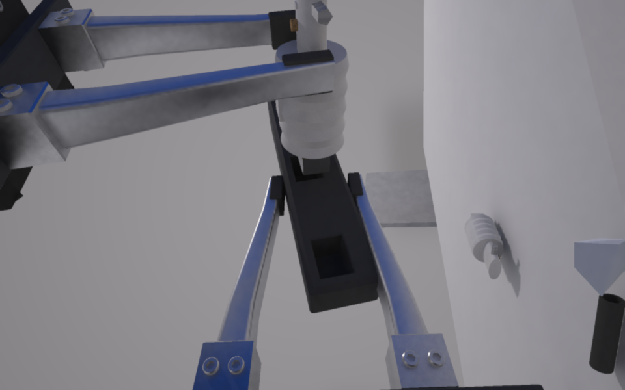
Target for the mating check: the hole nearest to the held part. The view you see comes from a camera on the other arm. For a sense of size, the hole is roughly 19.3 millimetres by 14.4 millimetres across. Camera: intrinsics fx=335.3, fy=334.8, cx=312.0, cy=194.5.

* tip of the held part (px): (312, 163)
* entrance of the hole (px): (306, 166)
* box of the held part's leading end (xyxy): [297, 151, 328, 175]
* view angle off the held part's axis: 52°
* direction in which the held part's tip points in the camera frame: [0.01, 0.73, 0.69]
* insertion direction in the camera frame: [0.01, 0.66, 0.75]
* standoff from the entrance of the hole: 2 mm
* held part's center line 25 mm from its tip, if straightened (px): (312, 124)
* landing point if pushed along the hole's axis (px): (312, 165)
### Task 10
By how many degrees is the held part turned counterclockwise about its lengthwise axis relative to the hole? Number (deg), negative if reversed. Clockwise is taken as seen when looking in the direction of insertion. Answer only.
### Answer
0
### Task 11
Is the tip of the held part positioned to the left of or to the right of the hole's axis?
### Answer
right
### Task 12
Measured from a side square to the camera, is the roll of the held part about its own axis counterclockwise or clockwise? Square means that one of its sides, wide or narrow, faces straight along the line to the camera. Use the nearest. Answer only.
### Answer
counterclockwise
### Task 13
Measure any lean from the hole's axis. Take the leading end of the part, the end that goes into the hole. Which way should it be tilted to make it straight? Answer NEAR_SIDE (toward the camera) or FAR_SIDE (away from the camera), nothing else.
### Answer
FAR_SIDE
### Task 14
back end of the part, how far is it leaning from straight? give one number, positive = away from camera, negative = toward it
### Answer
+5°
